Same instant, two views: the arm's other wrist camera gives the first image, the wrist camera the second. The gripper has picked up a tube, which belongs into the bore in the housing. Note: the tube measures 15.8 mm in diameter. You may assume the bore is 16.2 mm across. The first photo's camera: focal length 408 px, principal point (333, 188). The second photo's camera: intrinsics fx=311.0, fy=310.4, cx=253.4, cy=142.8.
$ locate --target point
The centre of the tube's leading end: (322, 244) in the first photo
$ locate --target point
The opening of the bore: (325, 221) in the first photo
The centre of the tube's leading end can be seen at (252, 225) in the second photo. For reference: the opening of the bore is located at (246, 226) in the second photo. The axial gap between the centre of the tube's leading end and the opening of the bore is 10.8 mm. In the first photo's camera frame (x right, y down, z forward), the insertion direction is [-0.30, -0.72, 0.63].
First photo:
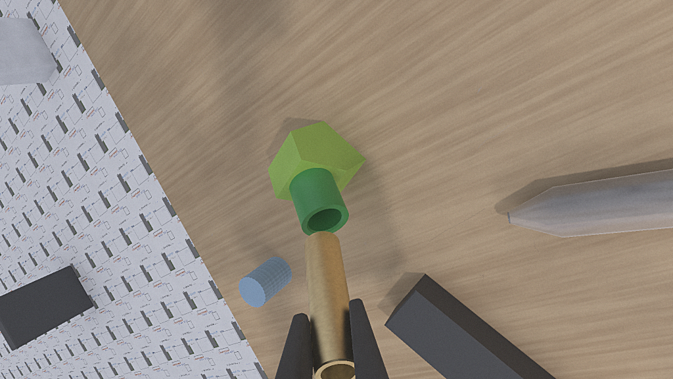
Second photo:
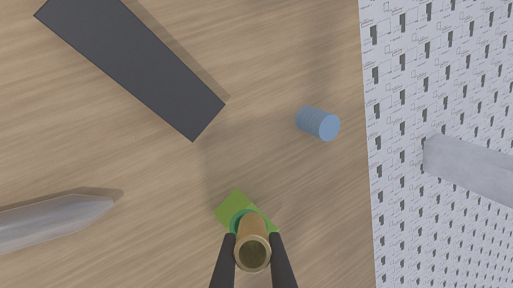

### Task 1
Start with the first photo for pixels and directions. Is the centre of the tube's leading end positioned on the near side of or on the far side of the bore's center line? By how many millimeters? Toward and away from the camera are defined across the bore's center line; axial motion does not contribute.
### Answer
Far side, 0.4 mm

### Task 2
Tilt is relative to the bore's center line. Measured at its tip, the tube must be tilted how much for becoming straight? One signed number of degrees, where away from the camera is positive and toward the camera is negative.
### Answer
-15°

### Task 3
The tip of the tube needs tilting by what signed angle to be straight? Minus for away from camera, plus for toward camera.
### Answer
+15°

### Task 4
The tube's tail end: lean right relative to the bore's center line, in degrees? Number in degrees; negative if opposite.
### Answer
-8

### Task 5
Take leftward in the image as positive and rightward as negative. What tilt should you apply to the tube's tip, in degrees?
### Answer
8°

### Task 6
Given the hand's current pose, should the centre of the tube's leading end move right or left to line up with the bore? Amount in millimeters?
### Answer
Right, 5.1 mm

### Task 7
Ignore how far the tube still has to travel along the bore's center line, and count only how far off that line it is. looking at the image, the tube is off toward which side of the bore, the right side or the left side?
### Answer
the left side

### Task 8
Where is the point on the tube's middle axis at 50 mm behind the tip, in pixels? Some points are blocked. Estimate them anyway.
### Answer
(334, 345)

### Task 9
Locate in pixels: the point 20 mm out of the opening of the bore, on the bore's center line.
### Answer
(339, 257)

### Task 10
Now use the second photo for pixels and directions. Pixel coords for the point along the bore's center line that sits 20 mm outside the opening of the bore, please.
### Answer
(241, 224)

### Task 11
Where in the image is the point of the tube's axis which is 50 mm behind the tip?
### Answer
(252, 247)

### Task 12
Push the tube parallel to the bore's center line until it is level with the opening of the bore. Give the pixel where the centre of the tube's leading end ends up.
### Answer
(254, 226)

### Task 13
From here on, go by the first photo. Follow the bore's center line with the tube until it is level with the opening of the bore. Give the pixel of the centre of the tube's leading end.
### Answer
(315, 225)

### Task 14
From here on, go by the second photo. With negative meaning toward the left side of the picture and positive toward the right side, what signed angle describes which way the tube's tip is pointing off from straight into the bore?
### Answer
-8°
